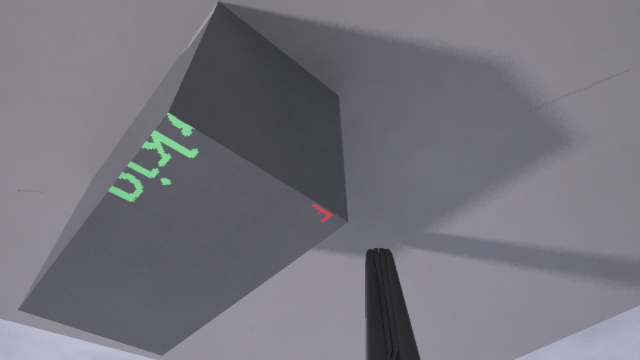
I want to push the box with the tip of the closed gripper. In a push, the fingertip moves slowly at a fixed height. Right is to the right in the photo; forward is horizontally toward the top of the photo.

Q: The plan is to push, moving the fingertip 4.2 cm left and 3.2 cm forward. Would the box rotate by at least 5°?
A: No.
